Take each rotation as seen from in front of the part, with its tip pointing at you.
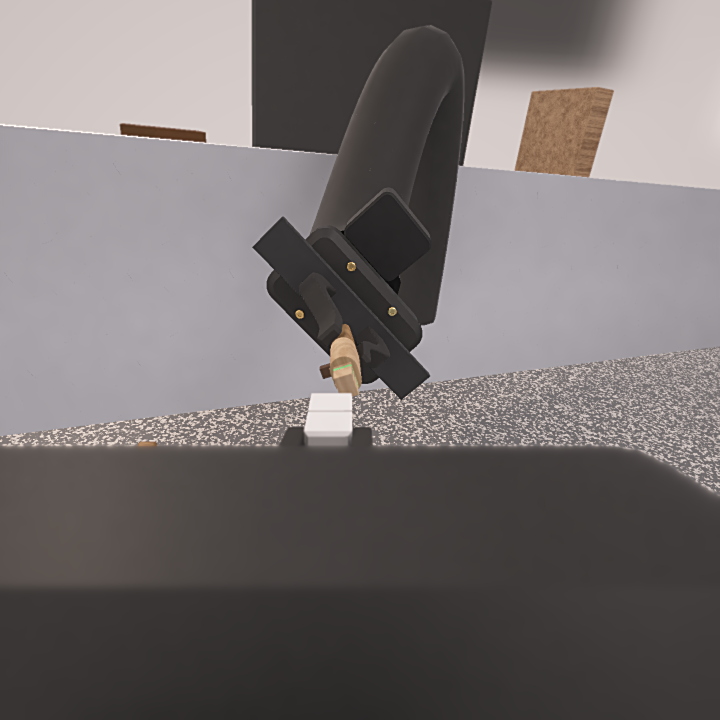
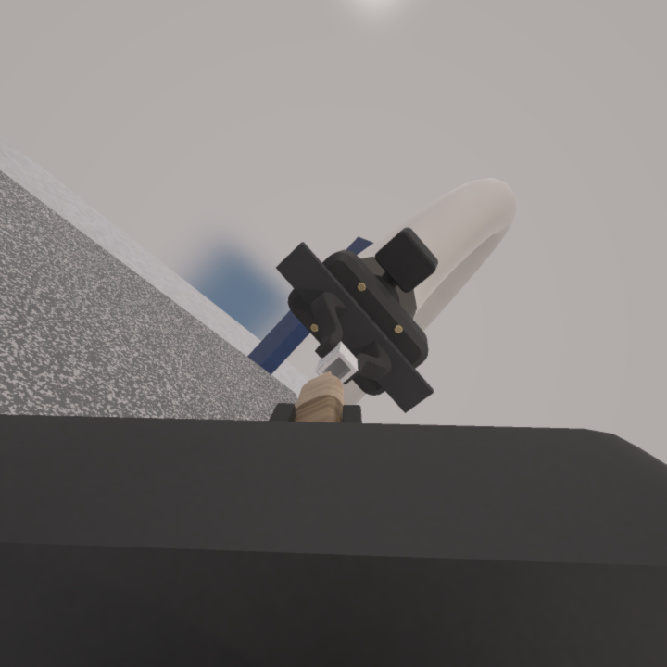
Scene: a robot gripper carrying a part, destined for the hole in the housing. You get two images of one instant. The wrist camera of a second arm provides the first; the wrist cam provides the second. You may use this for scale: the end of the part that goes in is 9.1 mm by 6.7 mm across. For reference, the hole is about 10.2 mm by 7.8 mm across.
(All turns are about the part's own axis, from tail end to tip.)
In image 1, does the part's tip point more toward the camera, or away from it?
Toward

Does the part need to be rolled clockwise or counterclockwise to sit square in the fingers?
Counterclockwise
